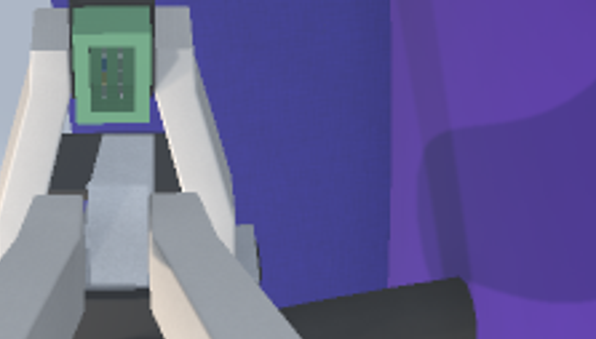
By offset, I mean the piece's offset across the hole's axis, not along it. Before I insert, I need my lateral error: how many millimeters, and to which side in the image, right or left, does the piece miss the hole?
3 mm, right
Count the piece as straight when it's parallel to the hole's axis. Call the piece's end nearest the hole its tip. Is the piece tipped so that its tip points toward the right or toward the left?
Its tip points toward the right.
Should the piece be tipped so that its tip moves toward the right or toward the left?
Its tip should move toward the left.
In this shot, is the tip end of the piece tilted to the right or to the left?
It's tilted to the right.
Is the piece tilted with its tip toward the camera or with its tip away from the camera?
It's tilted 19° with its tip away from the camera.
